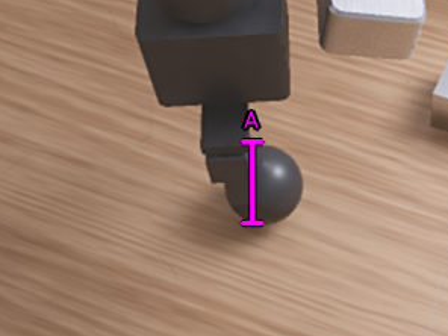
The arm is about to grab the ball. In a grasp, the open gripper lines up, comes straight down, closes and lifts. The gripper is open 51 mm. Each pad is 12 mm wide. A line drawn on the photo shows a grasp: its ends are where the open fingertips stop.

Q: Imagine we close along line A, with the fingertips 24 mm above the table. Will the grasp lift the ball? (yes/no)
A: yes
